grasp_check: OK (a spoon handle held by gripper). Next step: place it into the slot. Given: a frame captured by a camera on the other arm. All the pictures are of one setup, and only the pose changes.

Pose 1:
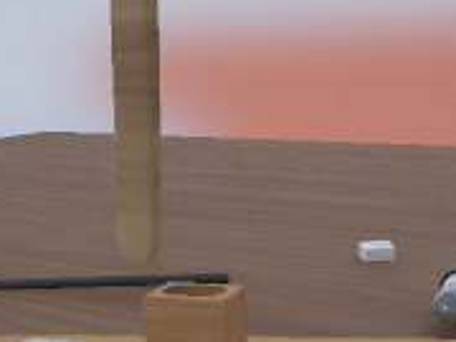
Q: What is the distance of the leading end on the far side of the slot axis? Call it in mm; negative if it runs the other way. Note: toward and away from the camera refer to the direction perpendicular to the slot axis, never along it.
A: 4.8
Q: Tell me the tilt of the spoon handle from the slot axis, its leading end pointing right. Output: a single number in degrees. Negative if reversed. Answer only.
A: -2
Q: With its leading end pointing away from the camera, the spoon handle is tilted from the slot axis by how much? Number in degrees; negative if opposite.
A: 1
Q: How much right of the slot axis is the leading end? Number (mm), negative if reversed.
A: -10.4
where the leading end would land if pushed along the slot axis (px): (142, 287)
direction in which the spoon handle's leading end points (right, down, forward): [0.00, 0.93, 0.37]

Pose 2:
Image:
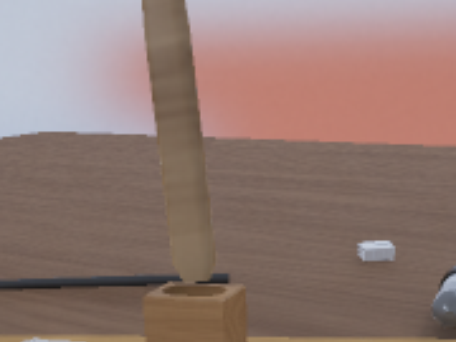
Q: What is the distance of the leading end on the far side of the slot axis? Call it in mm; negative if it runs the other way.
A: 4.4
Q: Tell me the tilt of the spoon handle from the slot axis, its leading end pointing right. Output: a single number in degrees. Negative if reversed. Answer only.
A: 4
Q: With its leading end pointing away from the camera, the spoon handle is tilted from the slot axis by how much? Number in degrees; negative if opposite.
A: -9
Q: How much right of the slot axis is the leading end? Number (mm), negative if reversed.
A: 0.6
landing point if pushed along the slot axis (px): (197, 285)
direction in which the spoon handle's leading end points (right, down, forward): [0.12, 0.97, 0.20]

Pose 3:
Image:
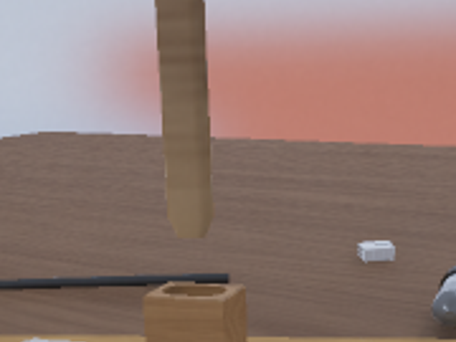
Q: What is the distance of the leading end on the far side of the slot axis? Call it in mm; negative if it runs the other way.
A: 0.0
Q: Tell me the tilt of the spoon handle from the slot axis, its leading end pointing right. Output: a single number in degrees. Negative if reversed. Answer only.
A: 0
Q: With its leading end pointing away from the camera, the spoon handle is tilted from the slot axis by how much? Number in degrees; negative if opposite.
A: 0
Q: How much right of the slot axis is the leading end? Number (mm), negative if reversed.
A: 0.0
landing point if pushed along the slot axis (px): (194, 290)
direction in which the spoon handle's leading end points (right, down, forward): [0.05, 0.93, 0.35]

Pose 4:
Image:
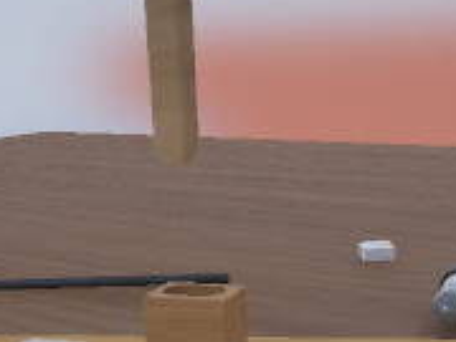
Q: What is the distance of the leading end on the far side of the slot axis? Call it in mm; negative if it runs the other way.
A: -4.6
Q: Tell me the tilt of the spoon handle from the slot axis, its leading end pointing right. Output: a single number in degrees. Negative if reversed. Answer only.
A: 0
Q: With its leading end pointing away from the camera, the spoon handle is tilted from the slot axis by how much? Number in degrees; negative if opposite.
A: 2
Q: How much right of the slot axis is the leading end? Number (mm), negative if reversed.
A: -1.9
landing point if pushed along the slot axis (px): (185, 296)
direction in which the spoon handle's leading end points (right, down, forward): [0.05, 0.92, 0.39]

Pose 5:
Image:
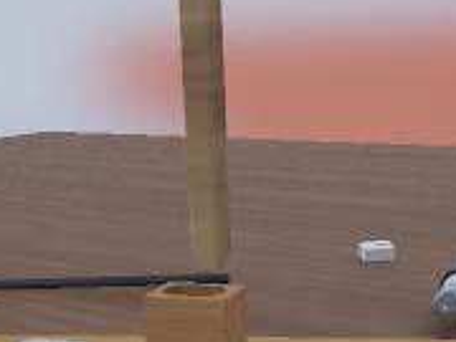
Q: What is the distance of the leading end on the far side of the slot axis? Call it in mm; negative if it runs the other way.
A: 1.4
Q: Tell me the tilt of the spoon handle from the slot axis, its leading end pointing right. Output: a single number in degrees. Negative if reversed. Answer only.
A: 0
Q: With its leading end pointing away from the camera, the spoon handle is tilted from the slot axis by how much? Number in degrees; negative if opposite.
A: 0
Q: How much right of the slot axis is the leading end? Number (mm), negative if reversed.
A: 3.7
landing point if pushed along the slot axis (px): (212, 287)
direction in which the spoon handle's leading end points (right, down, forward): [0.05, 0.93, 0.35]

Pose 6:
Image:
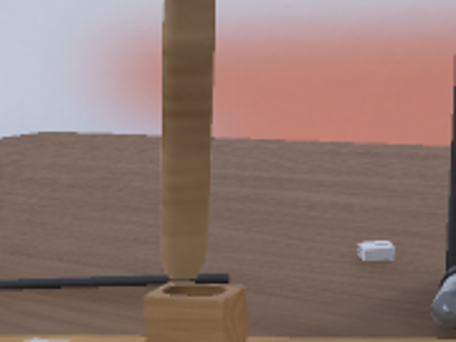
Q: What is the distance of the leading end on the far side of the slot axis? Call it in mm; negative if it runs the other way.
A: 0.8
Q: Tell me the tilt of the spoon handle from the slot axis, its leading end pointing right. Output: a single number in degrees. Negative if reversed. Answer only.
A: -4
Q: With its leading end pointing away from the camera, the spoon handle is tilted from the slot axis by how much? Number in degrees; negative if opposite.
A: 11
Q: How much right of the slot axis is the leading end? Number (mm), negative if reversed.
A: -2.1
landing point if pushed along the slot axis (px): (184, 289)
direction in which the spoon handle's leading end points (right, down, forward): [-0.03, 0.85, 0.53]

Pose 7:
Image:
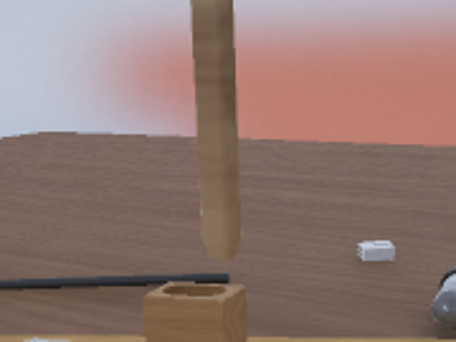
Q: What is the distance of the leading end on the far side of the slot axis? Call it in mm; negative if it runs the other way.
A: -2.6
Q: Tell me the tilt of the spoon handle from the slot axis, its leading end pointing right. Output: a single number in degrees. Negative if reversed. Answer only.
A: 0
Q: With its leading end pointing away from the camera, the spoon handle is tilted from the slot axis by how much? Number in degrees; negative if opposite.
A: 0
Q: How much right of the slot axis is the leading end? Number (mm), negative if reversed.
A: 5.8
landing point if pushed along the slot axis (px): (223, 292)
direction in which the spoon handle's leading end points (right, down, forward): [0.05, 0.93, 0.35]

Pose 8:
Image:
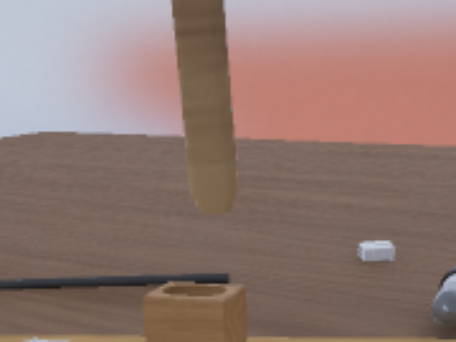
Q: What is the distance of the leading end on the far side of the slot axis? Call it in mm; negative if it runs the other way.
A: -2.2
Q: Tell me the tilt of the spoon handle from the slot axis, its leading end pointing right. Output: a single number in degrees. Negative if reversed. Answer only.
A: 3
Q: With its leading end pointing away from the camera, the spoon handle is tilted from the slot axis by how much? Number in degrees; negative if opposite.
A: 4
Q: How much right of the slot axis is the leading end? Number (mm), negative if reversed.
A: 5.0
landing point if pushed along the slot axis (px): (219, 291)
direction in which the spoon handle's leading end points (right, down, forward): [0.09, 0.90, 0.42]
